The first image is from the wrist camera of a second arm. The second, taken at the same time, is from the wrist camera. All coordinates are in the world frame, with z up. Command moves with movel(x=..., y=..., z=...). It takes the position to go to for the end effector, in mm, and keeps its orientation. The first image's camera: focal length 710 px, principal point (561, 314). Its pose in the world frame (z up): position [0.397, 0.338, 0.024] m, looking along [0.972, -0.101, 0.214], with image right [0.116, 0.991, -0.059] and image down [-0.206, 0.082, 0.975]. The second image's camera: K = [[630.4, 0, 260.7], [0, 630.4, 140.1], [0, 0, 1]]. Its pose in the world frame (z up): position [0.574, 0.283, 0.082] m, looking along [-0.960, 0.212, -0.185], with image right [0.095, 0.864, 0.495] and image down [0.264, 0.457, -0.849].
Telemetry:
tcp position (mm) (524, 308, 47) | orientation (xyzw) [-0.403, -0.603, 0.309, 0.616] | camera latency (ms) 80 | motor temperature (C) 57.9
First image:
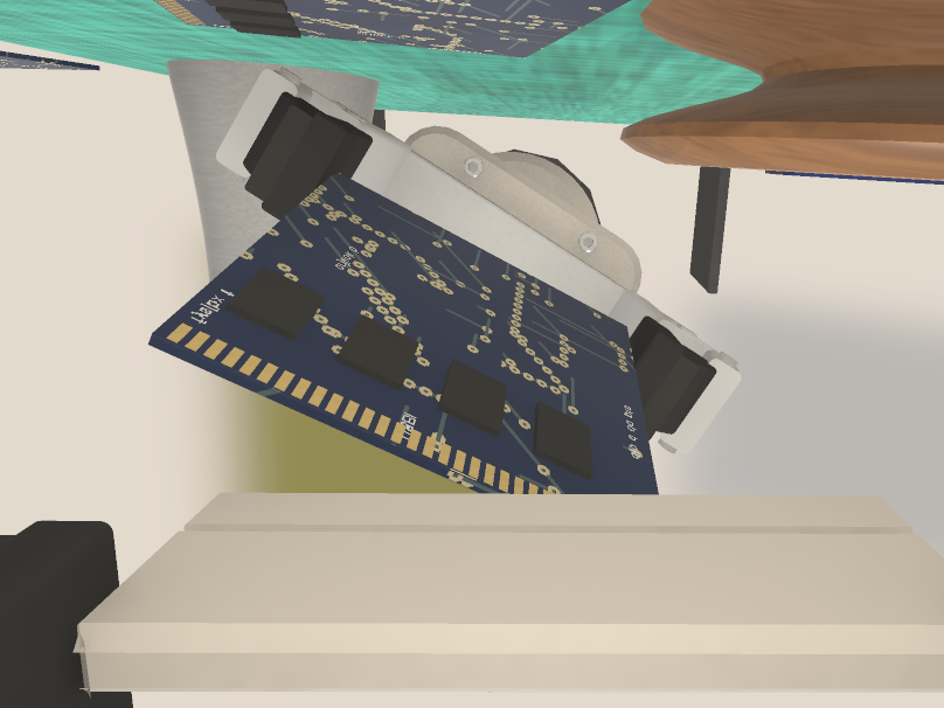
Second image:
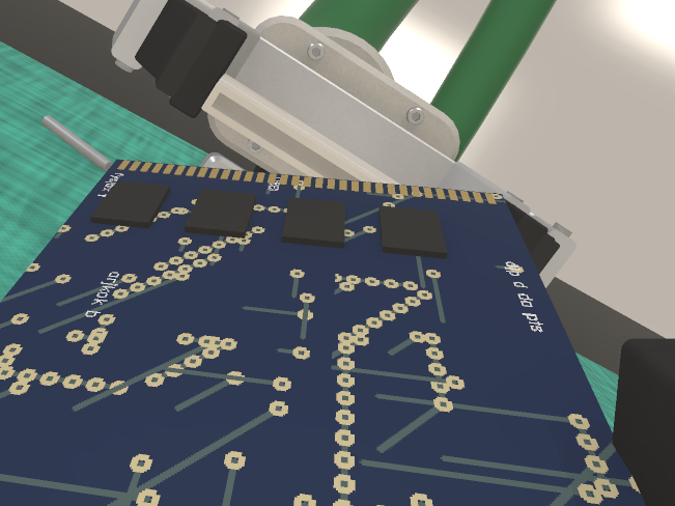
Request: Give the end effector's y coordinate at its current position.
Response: 308
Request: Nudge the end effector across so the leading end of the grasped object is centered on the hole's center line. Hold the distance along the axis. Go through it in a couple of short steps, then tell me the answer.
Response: Now at (524, 308, 47)
Move by (2, 14, 2)
x: 524 + 2 = 526
y: 308 + 14 = 322
z: 47 + 2 = 49
Answer: movel(x=526, y=322, z=49)
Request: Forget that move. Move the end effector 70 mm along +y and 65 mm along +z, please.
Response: movel(x=524, y=378, z=112)
